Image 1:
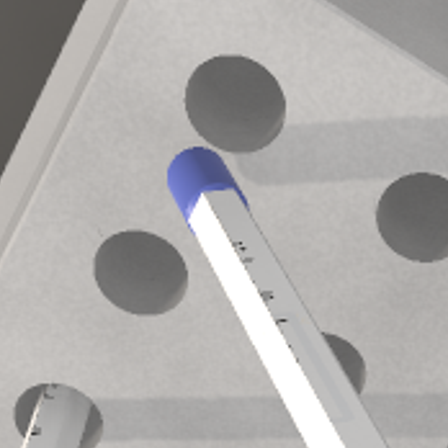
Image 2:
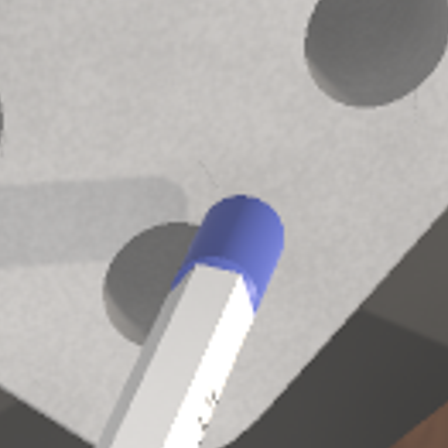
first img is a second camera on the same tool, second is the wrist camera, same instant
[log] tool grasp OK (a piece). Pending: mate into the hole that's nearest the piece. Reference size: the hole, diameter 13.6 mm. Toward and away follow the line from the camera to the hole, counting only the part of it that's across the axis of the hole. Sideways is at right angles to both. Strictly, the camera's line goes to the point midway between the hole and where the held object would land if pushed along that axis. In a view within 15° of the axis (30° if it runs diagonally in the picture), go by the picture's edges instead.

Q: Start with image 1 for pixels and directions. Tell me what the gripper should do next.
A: Swing the piece's rear end 18.1 degrees left and 8.7 degrees away from the camera, pivoting on its leading end. Shift the piece 2.7 mm right and 9.4 mm towards the camera. Then push it straight in.
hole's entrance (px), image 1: (235, 105)
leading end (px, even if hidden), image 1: (195, 174)
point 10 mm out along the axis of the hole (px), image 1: (227, 137)
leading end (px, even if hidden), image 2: (244, 232)
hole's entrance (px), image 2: (170, 287)
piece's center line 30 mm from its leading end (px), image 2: (171, 392)
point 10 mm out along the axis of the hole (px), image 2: (181, 337)
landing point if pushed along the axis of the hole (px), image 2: (238, 212)
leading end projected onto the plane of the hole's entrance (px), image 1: (199, 160)
